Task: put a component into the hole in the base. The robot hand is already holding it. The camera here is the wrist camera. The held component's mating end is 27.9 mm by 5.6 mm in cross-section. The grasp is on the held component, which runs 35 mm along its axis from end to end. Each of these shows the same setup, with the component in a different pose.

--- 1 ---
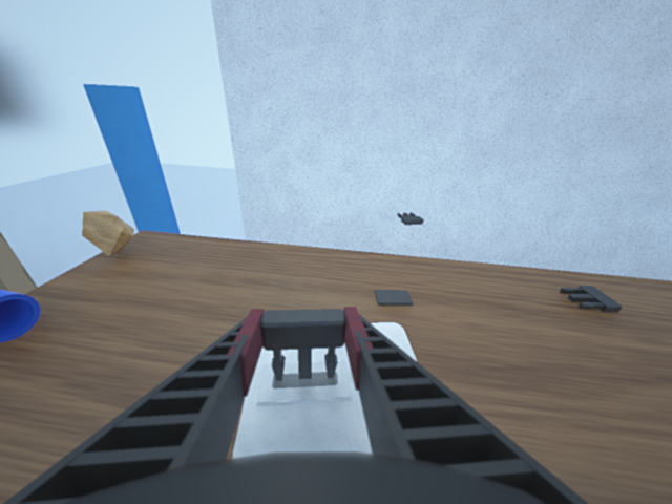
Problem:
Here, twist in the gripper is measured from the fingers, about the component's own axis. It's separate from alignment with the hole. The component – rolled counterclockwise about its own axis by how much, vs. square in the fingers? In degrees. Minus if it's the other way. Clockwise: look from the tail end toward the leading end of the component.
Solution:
0

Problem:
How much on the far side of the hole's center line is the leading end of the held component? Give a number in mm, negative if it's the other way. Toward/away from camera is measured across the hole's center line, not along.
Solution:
0.0
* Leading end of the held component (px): x=305, y=373
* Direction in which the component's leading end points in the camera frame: [-0.05, 0.87, 0.50]

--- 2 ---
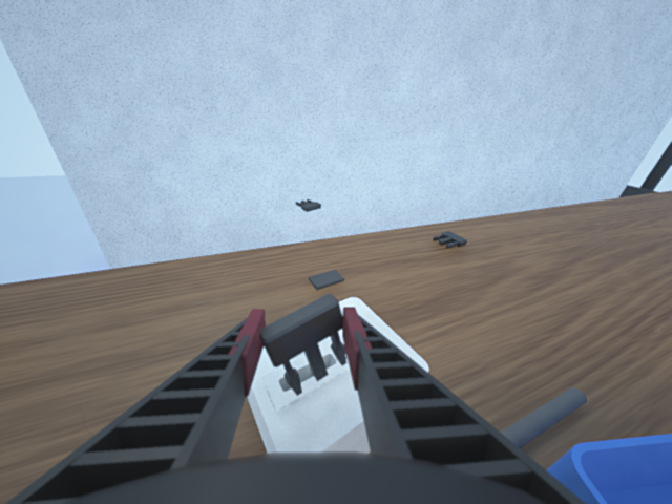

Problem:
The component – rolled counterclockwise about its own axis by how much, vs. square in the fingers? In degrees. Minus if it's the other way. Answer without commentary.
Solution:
25

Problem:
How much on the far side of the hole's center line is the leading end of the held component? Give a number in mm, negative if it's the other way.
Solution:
-8.4
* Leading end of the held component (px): x=320, y=374
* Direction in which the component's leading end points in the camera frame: [0.20, 0.86, 0.46]
